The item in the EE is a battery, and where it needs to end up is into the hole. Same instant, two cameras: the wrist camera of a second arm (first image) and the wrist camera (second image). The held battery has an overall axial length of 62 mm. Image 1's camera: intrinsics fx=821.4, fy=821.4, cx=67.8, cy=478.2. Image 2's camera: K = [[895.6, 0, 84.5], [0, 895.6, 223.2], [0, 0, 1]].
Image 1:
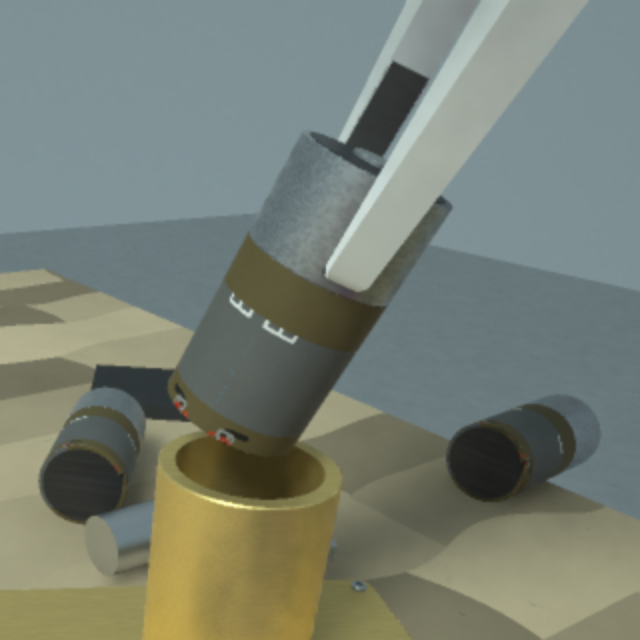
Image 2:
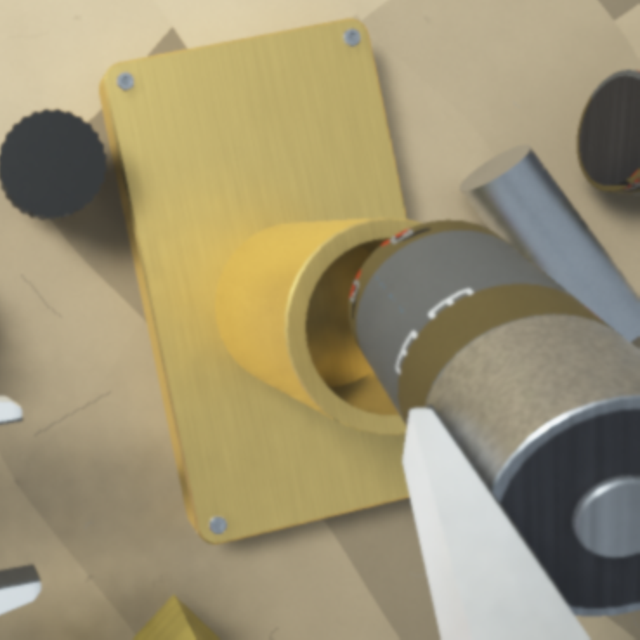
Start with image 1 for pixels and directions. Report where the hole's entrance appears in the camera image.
(249, 464)

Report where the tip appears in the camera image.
(229, 414)

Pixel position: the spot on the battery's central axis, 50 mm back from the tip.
(347, 218)

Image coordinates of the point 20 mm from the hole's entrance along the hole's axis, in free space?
(260, 385)

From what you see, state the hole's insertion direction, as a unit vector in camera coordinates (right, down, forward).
[-0.03, 0.89, 0.45]

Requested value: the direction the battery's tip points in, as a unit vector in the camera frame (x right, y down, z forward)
[-0.38, 0.76, 0.53]

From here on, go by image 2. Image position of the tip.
(436, 301)

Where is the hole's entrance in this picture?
(391, 326)

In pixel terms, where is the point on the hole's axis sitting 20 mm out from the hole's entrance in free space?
(441, 337)

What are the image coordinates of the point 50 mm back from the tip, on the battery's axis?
(573, 460)

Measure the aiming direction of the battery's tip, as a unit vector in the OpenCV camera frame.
[0.00, -0.34, 0.94]

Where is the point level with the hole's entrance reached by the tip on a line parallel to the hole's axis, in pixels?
(409, 298)

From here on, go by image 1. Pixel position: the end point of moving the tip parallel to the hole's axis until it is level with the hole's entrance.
(224, 456)

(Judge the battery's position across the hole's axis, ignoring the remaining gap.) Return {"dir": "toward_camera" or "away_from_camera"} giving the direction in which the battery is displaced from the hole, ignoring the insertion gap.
{"dir": "away_from_camera"}

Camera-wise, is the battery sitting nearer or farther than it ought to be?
farther

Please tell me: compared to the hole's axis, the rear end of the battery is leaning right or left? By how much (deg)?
Right, 22°

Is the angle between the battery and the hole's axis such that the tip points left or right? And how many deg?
Left, 22°

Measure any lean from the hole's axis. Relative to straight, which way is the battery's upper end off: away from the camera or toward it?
Its upper end is off toward the camera.

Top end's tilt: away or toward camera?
toward

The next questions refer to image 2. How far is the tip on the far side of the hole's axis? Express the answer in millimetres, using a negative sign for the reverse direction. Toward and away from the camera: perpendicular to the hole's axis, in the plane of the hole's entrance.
2.7

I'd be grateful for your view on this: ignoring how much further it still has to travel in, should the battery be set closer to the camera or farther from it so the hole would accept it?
closer
